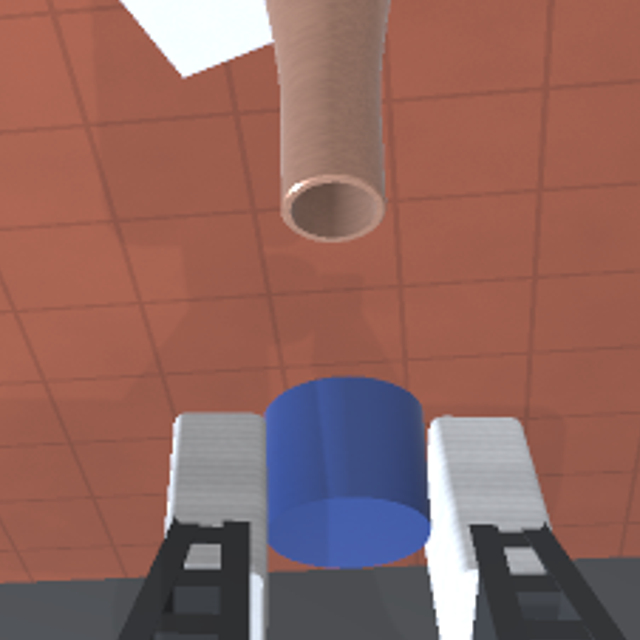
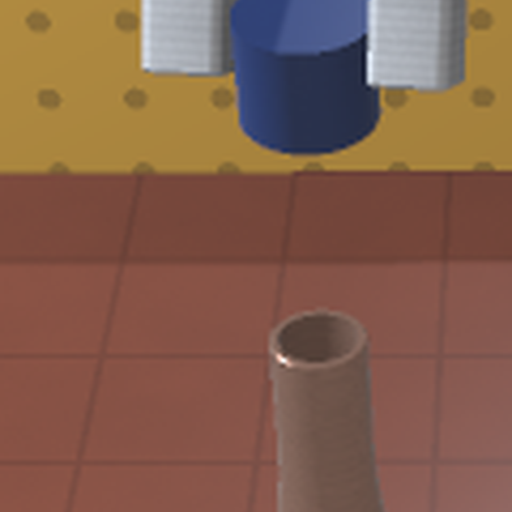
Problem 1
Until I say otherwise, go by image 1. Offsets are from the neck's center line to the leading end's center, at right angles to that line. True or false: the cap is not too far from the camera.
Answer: True

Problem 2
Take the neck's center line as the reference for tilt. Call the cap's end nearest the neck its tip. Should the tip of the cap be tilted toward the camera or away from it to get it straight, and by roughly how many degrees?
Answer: Away from the camera, 3°

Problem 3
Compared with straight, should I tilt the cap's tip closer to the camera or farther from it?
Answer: Farther from the camera.
